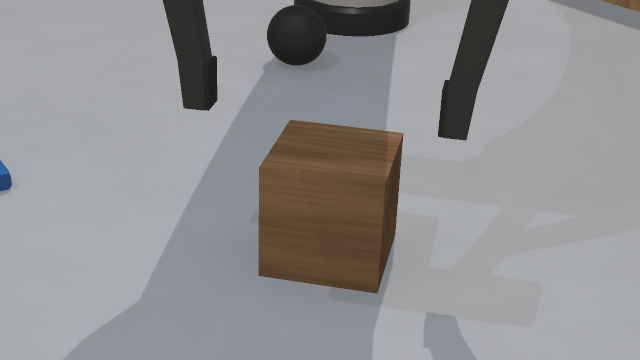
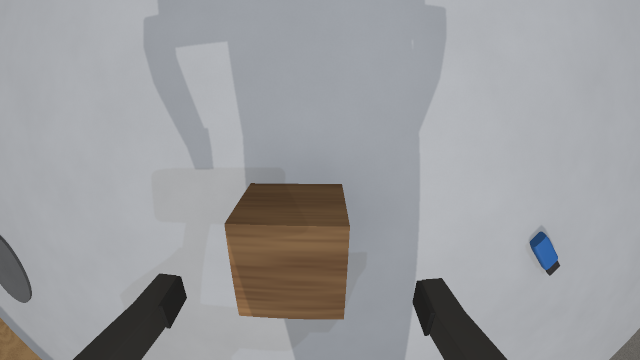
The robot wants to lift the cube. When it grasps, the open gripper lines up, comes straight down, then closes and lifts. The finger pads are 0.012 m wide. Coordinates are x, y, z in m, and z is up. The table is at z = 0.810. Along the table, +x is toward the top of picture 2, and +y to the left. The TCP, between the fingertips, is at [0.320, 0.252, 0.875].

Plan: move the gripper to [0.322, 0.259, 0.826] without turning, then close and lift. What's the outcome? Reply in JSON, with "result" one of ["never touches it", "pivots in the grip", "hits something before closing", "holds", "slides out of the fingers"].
{"result": "holds"}
